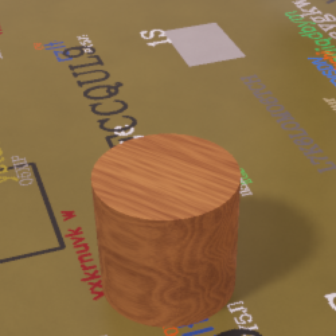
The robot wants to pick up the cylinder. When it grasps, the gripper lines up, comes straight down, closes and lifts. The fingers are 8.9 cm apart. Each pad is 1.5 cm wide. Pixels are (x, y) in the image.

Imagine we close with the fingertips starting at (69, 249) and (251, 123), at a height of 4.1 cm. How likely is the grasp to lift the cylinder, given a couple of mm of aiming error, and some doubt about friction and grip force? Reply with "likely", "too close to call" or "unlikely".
likely
